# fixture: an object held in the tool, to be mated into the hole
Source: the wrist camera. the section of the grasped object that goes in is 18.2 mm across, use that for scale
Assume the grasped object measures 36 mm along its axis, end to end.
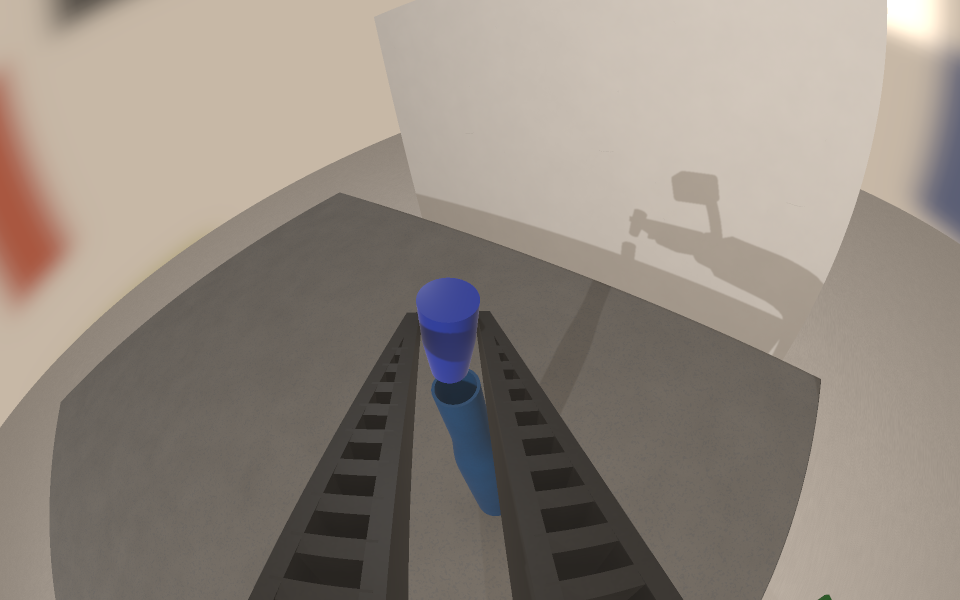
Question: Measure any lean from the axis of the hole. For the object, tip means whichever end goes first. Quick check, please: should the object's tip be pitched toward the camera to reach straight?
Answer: Yes
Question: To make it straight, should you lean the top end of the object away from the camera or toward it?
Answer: away
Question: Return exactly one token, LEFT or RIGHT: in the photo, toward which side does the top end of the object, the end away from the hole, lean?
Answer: RIGHT
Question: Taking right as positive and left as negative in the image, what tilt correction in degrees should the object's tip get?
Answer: 9°
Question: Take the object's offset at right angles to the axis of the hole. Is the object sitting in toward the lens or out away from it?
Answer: in
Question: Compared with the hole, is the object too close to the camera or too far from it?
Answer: Too close
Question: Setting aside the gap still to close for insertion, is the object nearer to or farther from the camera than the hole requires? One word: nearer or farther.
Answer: nearer
